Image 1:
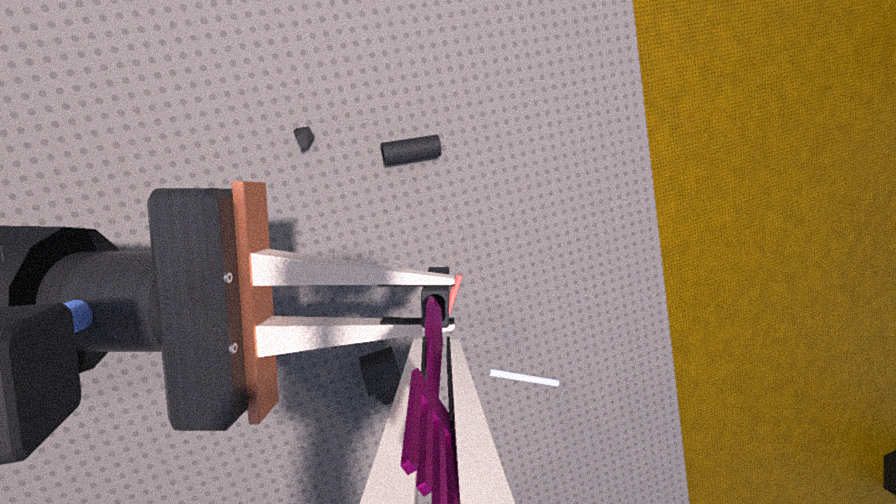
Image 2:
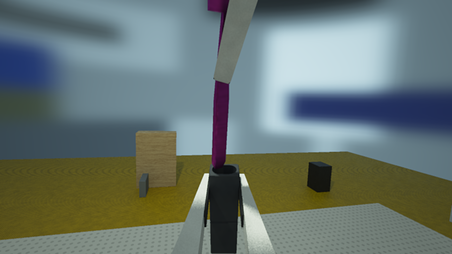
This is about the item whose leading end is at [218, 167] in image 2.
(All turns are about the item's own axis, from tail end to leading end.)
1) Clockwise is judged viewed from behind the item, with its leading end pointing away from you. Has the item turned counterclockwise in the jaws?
Yes
